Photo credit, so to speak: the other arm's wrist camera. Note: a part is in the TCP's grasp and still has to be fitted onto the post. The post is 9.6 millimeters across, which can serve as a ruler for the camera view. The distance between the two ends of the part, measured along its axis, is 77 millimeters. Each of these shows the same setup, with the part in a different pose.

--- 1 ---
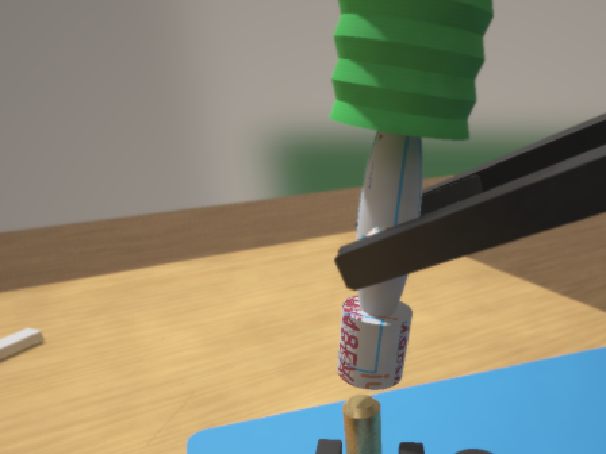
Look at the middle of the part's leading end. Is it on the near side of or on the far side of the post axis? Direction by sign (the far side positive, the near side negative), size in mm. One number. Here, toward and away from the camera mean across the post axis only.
-1.3
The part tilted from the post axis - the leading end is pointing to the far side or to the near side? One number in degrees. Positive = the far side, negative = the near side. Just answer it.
1
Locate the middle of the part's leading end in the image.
(369, 372)
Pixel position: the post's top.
(361, 401)
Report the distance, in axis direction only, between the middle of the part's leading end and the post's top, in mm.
9.0

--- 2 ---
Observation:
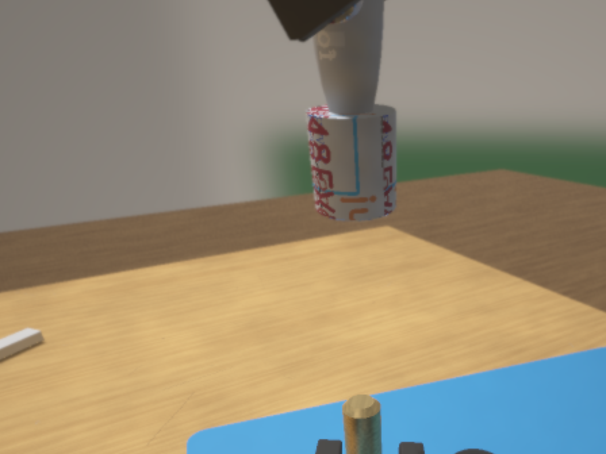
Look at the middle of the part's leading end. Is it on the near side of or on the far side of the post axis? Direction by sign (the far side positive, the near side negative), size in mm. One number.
-1.7
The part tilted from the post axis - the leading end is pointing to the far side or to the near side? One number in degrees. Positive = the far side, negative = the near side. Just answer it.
6
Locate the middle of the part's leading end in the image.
(356, 207)
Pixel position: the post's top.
(361, 401)
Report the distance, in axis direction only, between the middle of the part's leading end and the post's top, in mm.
46.1

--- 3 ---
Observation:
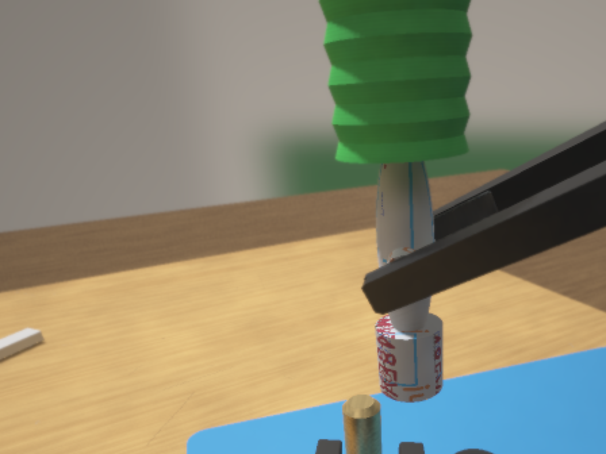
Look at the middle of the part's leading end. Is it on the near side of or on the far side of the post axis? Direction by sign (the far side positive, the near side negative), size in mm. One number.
0.6
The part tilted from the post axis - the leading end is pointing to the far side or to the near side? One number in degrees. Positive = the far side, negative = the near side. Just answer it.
-1
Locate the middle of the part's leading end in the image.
(411, 385)
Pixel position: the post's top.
(361, 401)
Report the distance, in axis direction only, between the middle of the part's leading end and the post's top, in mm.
4.0

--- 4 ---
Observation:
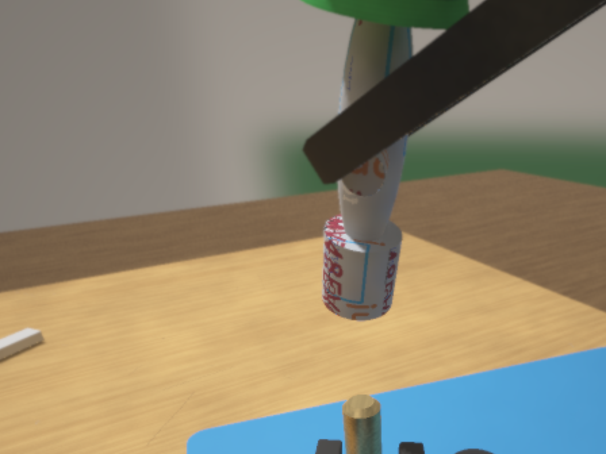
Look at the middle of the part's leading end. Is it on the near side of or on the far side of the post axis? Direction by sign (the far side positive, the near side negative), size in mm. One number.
1.5
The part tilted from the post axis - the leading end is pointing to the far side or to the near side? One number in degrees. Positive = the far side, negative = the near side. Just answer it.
14
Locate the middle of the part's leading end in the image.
(357, 299)
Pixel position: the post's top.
(361, 401)
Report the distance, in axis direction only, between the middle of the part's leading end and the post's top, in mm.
26.1

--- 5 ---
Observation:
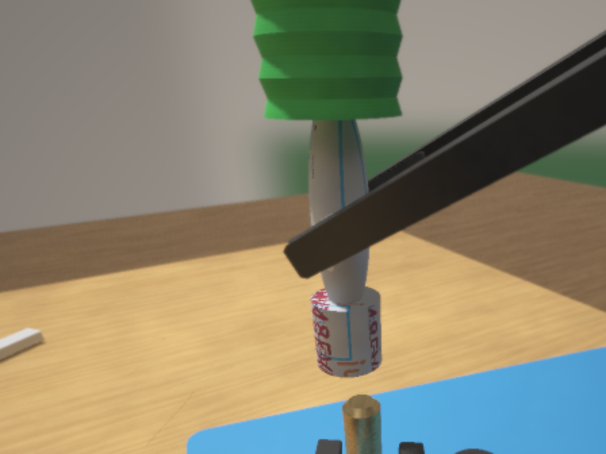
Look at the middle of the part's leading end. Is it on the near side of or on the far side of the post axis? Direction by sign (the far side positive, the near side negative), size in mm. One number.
2.2
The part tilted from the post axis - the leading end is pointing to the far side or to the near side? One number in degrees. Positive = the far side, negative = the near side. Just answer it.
0
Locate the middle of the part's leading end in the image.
(349, 361)
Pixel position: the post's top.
(361, 401)
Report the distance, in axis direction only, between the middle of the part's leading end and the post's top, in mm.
10.2

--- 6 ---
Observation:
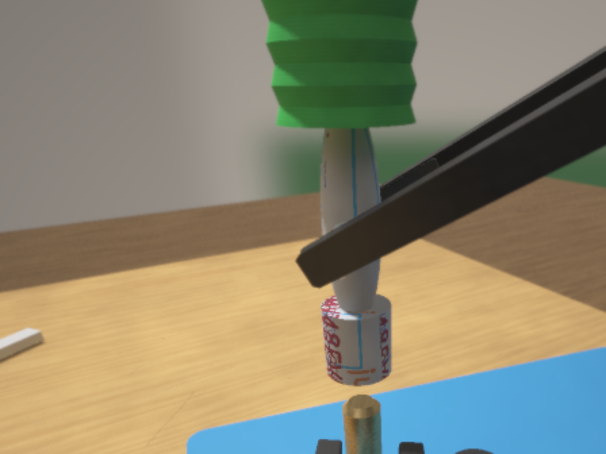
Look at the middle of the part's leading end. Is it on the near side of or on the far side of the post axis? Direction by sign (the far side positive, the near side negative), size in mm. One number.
0.0
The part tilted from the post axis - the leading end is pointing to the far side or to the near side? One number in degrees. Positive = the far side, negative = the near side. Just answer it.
0
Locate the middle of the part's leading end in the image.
(359, 369)
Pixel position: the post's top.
(361, 401)
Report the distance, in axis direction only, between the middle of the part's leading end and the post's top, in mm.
9.2
